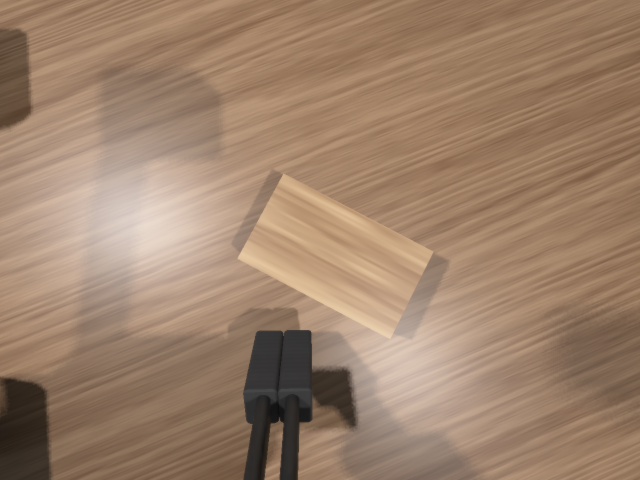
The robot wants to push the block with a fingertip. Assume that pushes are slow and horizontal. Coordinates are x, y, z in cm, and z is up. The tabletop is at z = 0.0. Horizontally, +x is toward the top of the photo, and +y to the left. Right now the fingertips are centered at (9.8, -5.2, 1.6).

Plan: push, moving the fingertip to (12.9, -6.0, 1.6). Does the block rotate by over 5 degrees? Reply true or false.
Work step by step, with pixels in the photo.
The push goes from (284, 344) to (306, 256).
In the photo, it goes mostly up.
The center of mass is at (334, 256).
The push's line passes left of the center of mass.
Pushing up, left of the center of mass, turns it clockwise.
Answer: true

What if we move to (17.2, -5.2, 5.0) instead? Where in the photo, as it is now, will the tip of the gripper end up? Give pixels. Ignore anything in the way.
(277, 97)

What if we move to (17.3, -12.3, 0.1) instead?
(459, 152)
